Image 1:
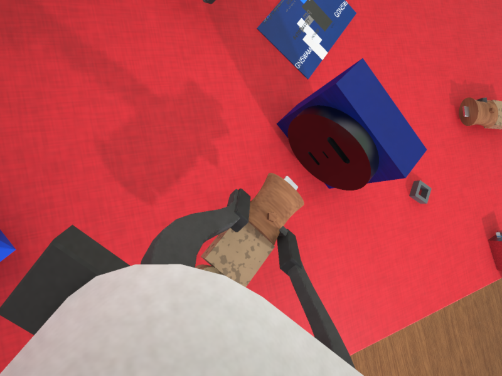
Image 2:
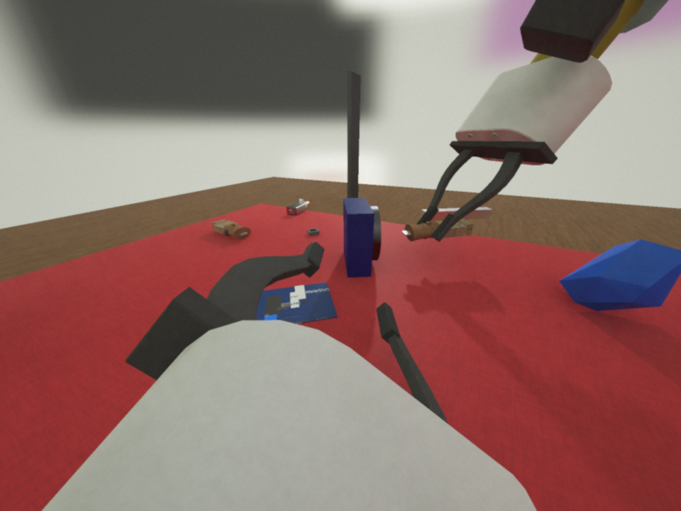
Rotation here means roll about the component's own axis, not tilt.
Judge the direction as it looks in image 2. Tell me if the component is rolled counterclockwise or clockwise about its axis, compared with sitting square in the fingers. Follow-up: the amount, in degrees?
1° clockwise
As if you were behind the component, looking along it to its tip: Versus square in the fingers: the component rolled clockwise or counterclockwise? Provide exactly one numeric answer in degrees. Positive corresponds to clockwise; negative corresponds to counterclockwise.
-1
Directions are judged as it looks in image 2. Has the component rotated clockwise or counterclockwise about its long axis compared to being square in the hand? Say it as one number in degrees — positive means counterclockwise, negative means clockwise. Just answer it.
-1
